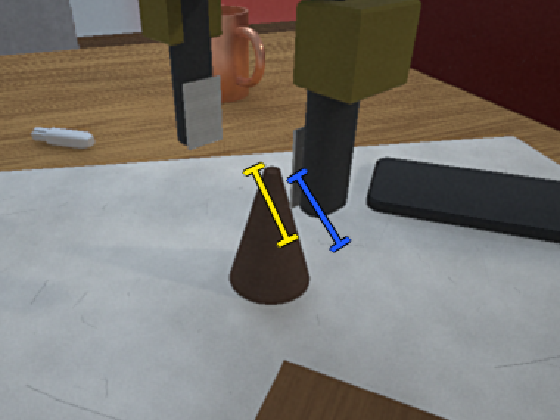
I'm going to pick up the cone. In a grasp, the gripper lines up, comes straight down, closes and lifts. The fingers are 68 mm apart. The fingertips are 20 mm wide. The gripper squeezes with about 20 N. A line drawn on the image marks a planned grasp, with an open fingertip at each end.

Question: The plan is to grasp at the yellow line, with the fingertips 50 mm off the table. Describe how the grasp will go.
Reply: It's held firmly, and lifts cleanly.
